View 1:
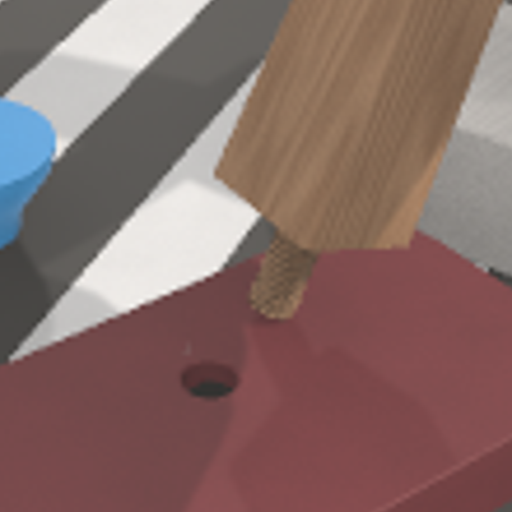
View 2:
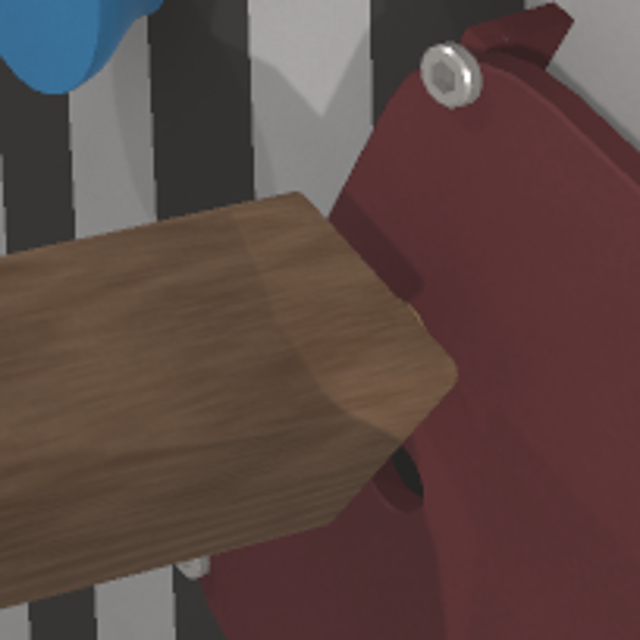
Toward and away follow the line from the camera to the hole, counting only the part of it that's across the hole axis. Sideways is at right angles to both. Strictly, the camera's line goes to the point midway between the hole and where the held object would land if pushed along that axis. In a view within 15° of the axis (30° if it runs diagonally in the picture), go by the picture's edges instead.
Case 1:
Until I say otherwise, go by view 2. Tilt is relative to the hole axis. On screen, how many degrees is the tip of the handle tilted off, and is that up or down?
4°, down
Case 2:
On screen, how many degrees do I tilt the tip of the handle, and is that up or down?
4°, up
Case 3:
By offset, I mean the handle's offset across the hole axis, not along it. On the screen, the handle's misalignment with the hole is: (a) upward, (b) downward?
(a) upward
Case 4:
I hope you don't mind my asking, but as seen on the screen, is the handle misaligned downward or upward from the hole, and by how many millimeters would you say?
Upward, 12.4 mm
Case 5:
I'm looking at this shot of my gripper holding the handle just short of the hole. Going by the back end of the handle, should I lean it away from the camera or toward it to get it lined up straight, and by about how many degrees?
Away from the camera, 21°
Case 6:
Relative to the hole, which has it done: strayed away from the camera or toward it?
toward
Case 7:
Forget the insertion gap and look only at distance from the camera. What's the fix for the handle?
Move it away from the camera.
